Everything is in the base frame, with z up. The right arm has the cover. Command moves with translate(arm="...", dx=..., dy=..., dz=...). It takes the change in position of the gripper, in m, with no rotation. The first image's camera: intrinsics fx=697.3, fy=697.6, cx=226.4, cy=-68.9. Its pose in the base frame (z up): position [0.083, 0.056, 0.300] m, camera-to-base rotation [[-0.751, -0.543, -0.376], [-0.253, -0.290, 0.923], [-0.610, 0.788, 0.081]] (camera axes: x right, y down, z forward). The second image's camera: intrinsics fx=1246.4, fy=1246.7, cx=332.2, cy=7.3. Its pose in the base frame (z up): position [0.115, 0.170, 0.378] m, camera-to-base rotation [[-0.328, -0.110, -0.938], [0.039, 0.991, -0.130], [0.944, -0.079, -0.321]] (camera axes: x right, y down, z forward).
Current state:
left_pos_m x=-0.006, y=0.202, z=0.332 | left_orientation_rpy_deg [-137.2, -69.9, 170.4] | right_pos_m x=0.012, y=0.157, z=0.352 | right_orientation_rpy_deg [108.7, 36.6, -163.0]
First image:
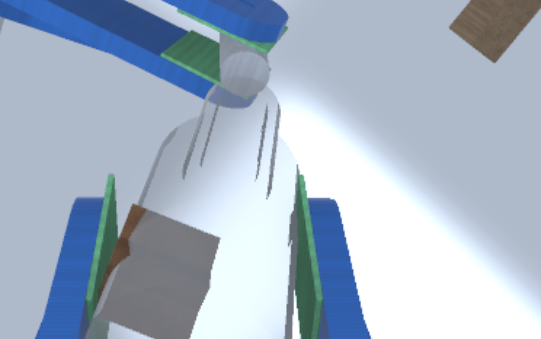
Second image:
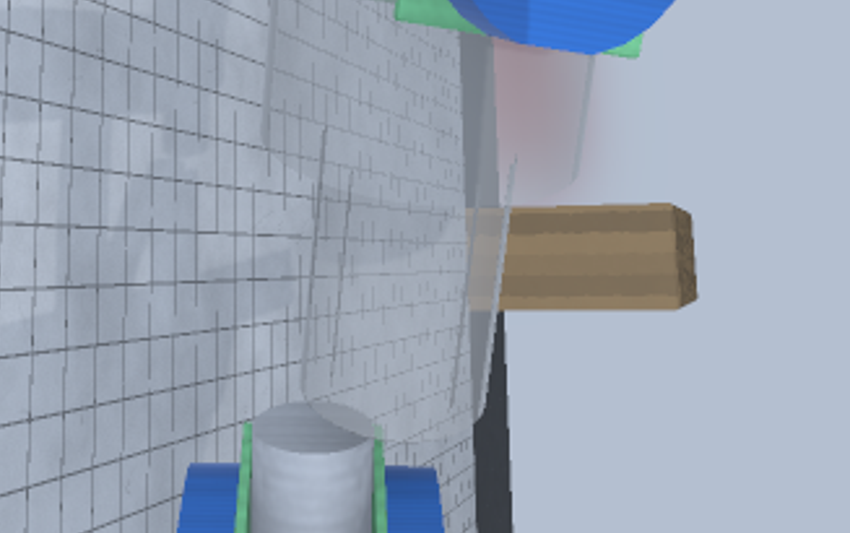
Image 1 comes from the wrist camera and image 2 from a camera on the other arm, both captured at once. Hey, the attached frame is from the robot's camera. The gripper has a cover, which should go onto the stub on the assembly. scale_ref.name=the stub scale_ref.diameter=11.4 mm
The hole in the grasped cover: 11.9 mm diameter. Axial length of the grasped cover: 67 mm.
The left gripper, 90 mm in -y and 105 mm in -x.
translate(arm="left", dx=-0.105, dy=-0.090, dz=0.000)

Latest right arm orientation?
[108.7, 36.6, -163.0]
